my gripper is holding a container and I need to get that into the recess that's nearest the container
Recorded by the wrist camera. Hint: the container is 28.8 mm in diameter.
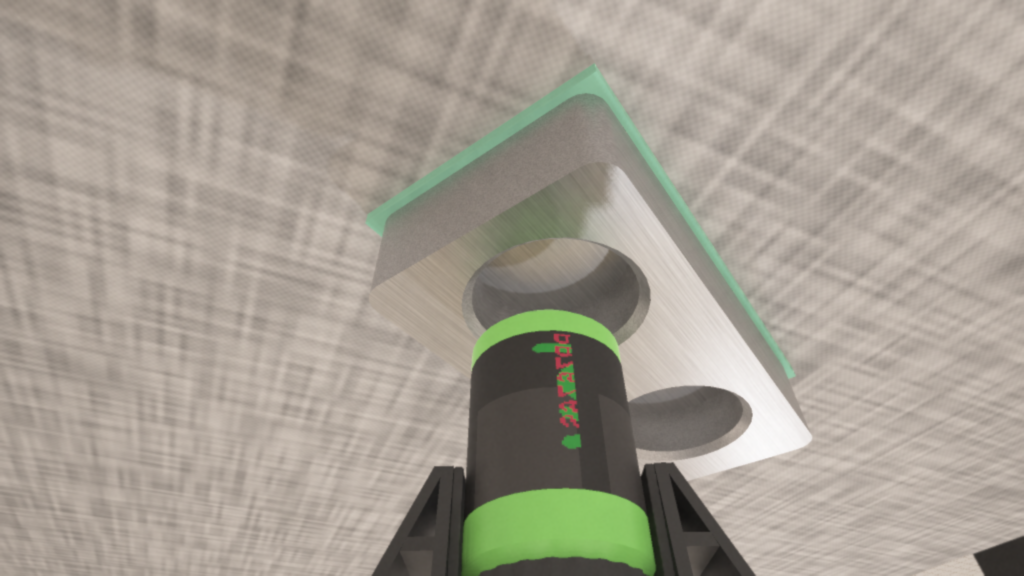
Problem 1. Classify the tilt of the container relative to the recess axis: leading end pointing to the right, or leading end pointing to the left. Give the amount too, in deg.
0.1° right
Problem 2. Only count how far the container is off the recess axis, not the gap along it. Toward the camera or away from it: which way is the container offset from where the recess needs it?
Away
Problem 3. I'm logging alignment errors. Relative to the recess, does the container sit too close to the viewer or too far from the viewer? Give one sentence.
It sits too far from the viewer.
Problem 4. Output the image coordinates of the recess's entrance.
(555, 308)
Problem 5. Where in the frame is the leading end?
(544, 350)
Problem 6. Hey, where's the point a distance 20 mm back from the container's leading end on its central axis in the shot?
(550, 441)
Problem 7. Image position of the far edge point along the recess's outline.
(558, 358)
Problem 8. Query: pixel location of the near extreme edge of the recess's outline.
(552, 246)
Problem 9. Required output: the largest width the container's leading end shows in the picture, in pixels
124
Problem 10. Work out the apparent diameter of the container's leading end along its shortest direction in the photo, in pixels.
76
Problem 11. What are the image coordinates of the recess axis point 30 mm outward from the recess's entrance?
(566, 437)
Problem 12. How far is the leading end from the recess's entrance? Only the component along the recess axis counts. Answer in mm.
10.0 mm
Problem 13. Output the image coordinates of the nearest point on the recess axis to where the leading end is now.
(558, 346)
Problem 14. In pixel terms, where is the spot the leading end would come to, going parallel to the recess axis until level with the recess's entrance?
(542, 313)
